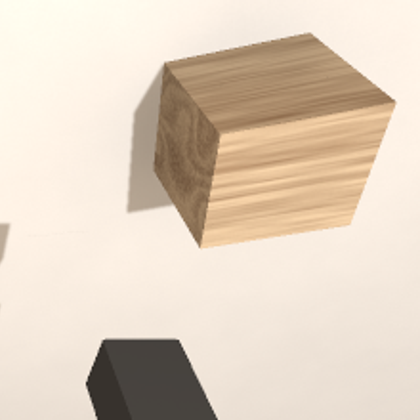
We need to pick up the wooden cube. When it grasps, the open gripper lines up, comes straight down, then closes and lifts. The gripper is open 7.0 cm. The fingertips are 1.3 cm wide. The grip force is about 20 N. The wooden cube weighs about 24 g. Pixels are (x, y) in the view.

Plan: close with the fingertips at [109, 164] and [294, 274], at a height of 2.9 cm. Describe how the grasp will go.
It slips out as the fingers close.
